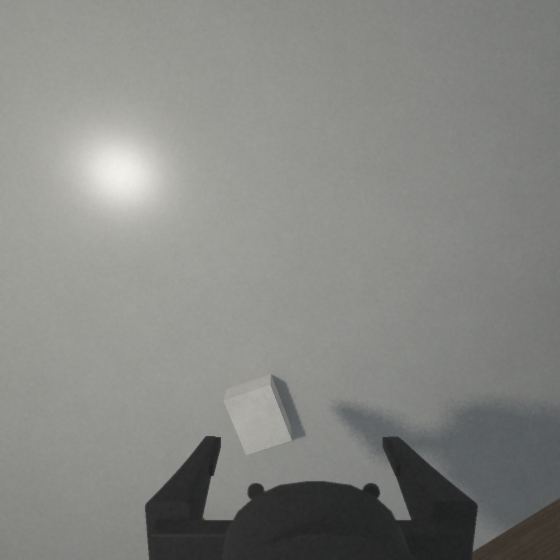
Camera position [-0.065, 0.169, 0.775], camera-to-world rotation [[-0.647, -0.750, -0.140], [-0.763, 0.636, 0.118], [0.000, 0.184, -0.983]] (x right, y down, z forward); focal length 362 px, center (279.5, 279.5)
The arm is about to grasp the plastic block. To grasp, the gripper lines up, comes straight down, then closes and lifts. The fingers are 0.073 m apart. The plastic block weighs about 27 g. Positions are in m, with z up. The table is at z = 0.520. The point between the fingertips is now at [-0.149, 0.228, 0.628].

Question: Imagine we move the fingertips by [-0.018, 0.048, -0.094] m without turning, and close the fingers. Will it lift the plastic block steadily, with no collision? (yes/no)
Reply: yes

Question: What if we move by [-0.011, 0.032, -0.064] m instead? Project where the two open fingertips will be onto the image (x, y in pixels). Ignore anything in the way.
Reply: [212, 420] and [325, 420]

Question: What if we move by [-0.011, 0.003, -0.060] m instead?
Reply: [244, 395] and [361, 395]

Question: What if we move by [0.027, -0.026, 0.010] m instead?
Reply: [220, 373] and [399, 373]

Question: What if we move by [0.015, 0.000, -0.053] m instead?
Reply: [218, 367] and [341, 367]
